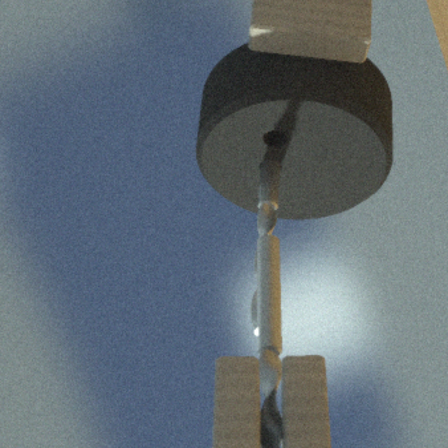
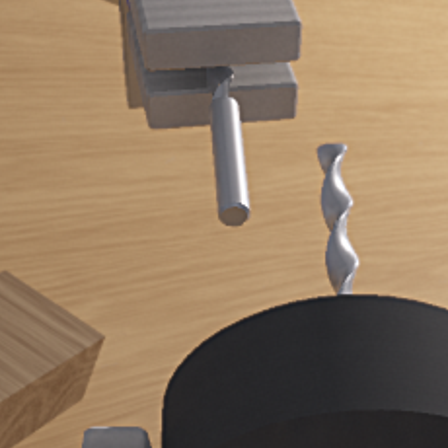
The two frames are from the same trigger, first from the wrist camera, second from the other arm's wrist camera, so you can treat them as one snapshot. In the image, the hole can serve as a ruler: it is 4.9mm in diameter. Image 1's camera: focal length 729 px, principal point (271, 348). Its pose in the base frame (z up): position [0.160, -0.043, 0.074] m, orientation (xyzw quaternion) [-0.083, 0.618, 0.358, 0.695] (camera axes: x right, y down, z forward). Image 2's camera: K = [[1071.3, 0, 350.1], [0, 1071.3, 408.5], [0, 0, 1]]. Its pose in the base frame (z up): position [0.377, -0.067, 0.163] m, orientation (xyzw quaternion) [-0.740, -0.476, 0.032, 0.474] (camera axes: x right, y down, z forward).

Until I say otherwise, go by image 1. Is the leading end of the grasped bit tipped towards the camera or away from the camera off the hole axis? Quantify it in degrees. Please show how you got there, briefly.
Leading end at (268, 239)
30 mm back along its center line: (270, 385)
If it were straight, that would be at (258, 388)
The difference has a component of 3.7 px towards the camera
At about 2.16 px/mm, that's 3.7 / 2.16 = 1.7 mm
Its tail end leans asin(1.7 / 30) = 3° that way, so its leading end points away from the camera
Answer: 3° away
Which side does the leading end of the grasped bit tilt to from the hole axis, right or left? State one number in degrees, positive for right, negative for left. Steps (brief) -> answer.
Leading end at (268, 239)
30 mm back along its center line: (270, 385)
If it were straight, that would be at (258, 388)
The difference has a component of 11.7 px right
At about 5.89 px/mm, that's 11.7 / 5.89 = 2.0 mm
Its tail end leans asin(2.0 / 30) = 4° that way, so its leading end points left
Answer: -4
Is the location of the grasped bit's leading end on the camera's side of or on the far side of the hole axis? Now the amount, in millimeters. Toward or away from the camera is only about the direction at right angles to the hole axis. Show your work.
Image 1: leading end at (268, 239), hole at (274, 139)
Image 2: leading end at (234, 216), hole at (272, 384)
Let g be the gap along the axis, d the offset away from image 1's camera, and s the offset to the right in image 1
s ≈ 0.0 mm
In image 1 it looks 18.2 mm out along the axis: 0.76 g + 0.65 d = 18.2
In image 2 it looks -4.2 mm across the axis (right is positive): 1.0 d - 0.02 s = -4.2
Solving: g = 27.5 mm, d = -4.2 mm
Answer: 4.2 mm to the camera's side
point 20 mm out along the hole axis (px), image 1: (269, 219)
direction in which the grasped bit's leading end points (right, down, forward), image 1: [-0.02, -0.89, 0.46]
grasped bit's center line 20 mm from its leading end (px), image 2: (225, 124)
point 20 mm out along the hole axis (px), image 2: (267, 258)
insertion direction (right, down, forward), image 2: [0.07, 0.82, -0.57]
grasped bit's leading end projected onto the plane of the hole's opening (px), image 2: (236, 384)
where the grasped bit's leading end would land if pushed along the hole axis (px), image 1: (275, 125)
